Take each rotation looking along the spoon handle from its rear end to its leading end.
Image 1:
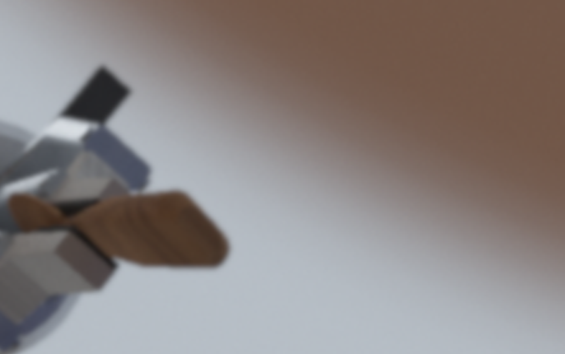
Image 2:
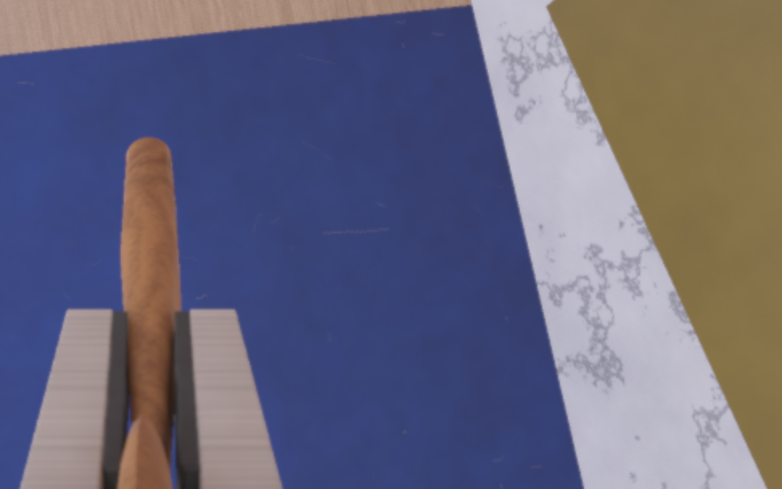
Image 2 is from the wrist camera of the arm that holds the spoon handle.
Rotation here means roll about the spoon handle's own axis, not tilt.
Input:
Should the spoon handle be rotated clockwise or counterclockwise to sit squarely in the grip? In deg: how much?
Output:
clockwise, 5.3°
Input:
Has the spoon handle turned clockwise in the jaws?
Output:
no
